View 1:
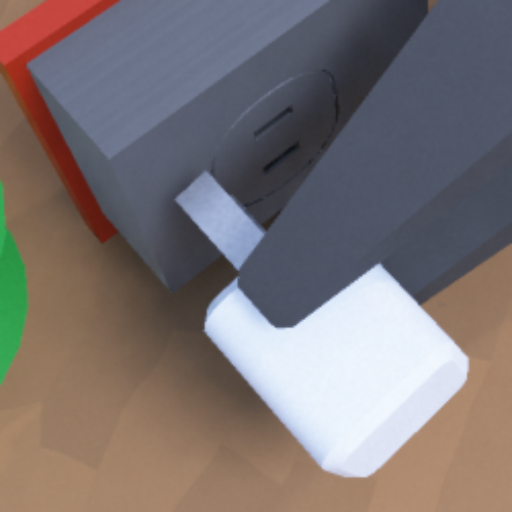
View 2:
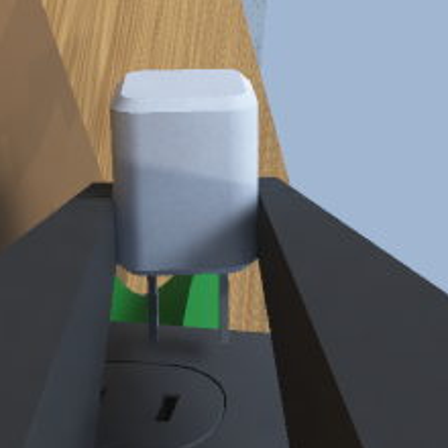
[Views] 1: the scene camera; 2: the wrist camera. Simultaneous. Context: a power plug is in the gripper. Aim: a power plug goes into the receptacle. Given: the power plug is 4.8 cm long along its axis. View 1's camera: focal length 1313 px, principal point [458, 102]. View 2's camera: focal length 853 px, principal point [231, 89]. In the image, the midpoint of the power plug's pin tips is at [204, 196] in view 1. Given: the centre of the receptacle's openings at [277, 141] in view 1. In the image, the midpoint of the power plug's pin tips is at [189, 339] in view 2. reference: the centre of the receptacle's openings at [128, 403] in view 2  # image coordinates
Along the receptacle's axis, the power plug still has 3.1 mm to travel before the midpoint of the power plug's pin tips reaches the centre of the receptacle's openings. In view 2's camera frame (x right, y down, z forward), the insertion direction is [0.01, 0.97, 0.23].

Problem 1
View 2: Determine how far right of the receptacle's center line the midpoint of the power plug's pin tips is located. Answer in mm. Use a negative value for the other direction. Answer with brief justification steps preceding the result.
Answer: Tip at [189, 339], receptacle at [128, 403]
Gap along the axis ≈ 3.1 mm
Pushed straight in, it lands at [189, 355]
Its miss has a component of 62.2 px right
Scale that way ≈ 5.77 px/mm
Offset = 62.2 / 5.77 = 10.8 mm
So: 10.8
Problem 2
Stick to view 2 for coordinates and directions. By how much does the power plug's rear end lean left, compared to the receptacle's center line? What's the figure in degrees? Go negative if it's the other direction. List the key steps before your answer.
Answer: Tip at [189, 339]
30 mm back along its center line: [185, 183]
If it were straight, that would be at [185, 183]
The difference has a component of 0.0 px right
At about 5.76 px/mm, that's 0.0 / 5.76 = 0.0 mm
Its rear end leans asin(0.0 / 30) = 0° that way
So: 0
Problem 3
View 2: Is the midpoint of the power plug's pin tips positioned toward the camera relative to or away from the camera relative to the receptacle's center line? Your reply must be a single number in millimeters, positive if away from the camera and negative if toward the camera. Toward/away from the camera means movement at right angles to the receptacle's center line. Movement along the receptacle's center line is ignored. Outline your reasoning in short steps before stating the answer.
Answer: View 2: tip at [189, 339], receptacle at [128, 403]
View 1: tip at [204, 196], receptacle at [277, 141]
Let g be the gap along the axis, d the offset away from view 2's camera, and s the offset to the right in view 2
s ≈ 10.8 mm
In view 2 it looks 10.0 mm out along the axis: 0.84 g + 0.54 d - 0.02 s = 10.0
In view 1 it looks -14.2 mm across the axis (right is positive): -1.0 d - 0.02 s = -14.2
Solving: g = 3.2 mm, d = 14.0 mm
So: 14.0
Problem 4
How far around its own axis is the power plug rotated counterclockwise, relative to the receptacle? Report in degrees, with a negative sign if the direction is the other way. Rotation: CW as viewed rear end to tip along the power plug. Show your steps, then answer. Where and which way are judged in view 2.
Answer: Across its tip, its midline runs from [150, 341] to [228, 338]
Matched to the receptacle, that would run from [151, 336] to [227, 342]
So it's rolled about 13° counterclockwise
So: 13
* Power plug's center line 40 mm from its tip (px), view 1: [370, 380]
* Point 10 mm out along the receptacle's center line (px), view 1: [316, 181]
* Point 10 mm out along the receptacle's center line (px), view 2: [126, 349]
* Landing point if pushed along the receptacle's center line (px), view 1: [192, 182]
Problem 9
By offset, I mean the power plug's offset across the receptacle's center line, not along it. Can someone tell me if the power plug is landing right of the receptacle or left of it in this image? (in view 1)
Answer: It's landing left of it.
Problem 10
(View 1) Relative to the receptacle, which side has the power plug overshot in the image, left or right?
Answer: Left
